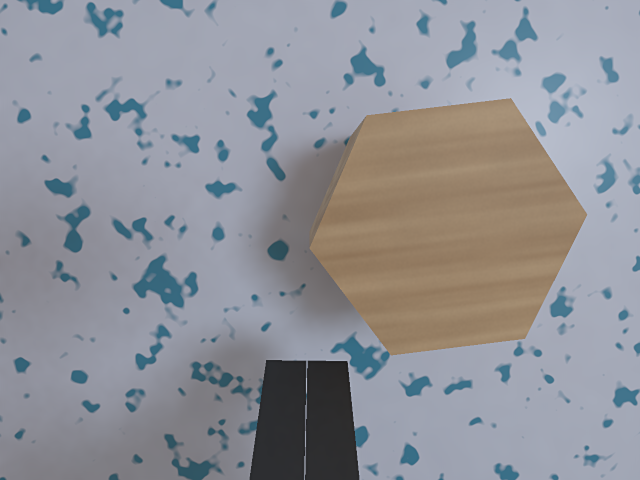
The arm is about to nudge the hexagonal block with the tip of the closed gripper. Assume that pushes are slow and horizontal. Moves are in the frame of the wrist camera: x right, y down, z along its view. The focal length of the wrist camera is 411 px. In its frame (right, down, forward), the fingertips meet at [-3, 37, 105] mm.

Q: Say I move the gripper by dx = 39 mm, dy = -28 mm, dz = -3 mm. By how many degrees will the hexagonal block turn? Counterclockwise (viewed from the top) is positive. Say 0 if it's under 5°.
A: 33

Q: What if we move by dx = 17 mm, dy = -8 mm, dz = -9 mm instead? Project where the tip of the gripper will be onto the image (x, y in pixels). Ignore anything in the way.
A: [376, 366]
